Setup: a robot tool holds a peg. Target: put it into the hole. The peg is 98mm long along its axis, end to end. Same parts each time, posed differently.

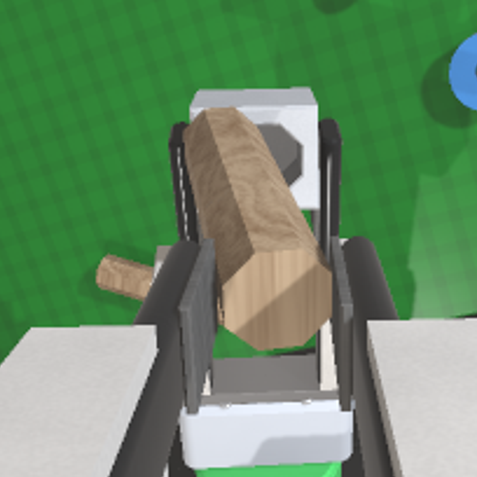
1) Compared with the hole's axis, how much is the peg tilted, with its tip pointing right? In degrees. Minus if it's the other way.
-9

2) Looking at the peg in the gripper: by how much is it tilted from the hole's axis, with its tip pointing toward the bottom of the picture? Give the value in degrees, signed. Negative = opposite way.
-7

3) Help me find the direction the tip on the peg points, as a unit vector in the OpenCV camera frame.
[-0.21, -0.47, 0.86]

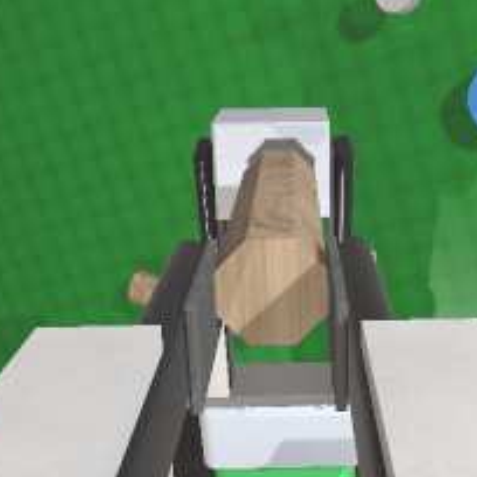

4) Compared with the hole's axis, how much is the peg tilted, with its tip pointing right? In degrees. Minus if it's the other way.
0

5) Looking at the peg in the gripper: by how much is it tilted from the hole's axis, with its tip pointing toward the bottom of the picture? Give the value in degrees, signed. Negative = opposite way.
0

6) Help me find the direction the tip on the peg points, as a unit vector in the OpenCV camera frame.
[-0.01, -0.33, 0.94]

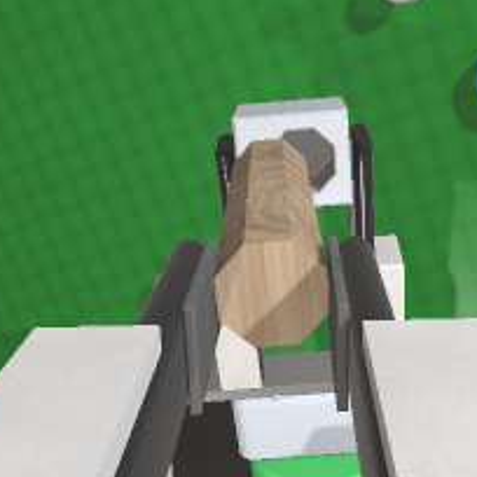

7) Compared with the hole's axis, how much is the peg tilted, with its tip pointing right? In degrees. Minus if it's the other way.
-2

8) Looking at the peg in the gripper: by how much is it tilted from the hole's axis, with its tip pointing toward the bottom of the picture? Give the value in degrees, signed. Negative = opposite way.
-2

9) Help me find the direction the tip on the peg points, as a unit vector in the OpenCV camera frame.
[-0.04, -0.37, 0.93]
